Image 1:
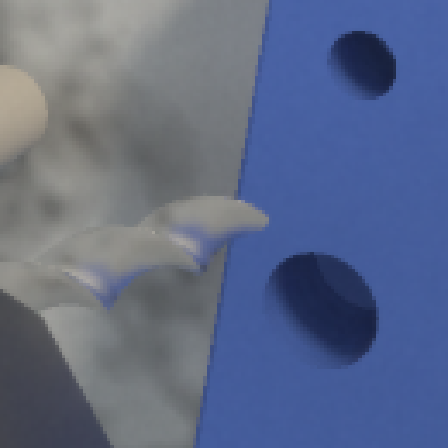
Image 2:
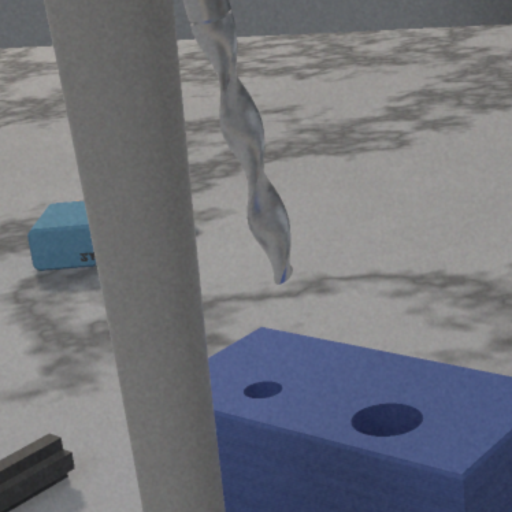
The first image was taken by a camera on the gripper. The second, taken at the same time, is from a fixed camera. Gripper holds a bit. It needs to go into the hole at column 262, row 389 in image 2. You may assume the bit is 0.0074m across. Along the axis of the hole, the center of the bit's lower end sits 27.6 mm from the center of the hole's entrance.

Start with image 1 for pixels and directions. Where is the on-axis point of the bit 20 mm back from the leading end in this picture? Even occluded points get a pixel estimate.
x=141, y=254
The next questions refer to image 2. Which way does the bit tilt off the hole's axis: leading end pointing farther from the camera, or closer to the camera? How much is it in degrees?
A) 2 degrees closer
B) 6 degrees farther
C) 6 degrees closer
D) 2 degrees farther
B
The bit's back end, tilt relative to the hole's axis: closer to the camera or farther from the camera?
closer
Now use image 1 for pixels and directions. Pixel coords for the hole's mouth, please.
x=362, y=65
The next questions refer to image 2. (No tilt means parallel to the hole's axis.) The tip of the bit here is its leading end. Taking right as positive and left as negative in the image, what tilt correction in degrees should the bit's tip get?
-9°
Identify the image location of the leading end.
x=283, y=274
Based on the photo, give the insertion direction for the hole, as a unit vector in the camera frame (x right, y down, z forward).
[0.11, 0.94, 0.32]
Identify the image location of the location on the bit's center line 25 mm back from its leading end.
x=248, y=150
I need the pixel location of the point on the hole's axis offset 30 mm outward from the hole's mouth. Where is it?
x=246, y=247
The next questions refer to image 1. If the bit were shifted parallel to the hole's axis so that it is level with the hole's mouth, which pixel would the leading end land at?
x=309, y=155
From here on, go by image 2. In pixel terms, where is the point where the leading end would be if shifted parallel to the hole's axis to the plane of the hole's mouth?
x=298, y=410
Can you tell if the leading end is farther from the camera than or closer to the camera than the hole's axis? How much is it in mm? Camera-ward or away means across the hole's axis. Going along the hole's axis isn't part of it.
11 mm closer
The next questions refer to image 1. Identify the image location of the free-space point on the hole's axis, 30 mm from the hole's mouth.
x=287, y=126
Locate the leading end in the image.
x=236, y=220
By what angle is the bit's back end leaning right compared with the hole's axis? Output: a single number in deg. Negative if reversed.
-9
